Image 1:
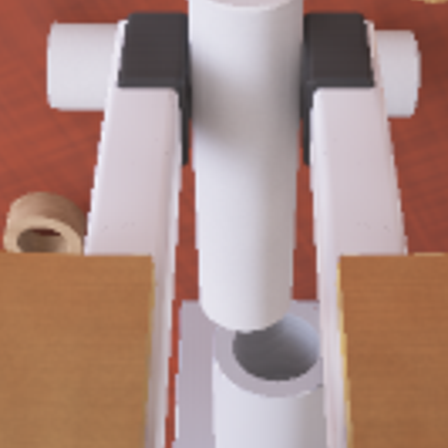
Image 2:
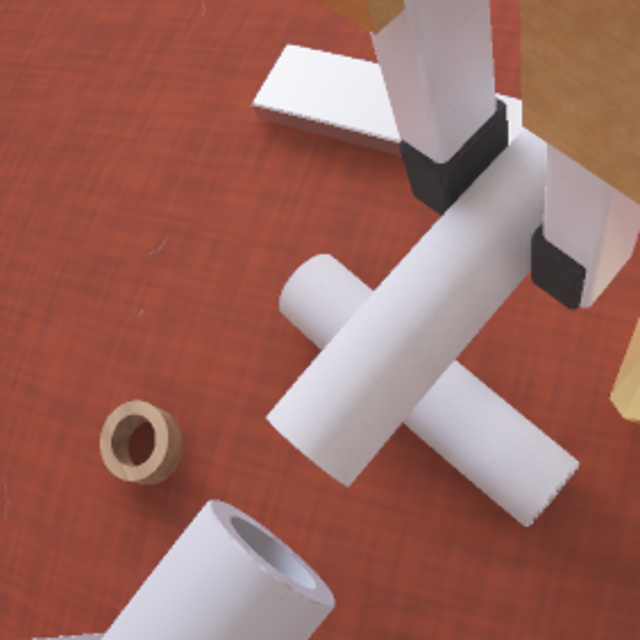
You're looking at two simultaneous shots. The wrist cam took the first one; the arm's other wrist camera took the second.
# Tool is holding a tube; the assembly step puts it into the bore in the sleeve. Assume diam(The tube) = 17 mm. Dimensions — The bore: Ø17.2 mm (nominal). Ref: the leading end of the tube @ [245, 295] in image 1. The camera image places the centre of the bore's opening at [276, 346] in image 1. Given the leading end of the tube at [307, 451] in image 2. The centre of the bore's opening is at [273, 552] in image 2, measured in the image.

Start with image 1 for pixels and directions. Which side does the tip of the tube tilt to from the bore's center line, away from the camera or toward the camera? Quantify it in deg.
0°
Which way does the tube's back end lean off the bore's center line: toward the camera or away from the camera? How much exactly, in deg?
0°
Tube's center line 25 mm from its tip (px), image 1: [245, 201]
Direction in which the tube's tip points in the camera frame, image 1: [0.00, 0.81, 0.58]
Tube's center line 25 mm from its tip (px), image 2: [409, 331]
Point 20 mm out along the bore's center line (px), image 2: [352, 455]
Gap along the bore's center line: 15.7 mm
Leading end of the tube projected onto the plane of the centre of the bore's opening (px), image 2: [246, 526]
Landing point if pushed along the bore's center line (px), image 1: [245, 346]
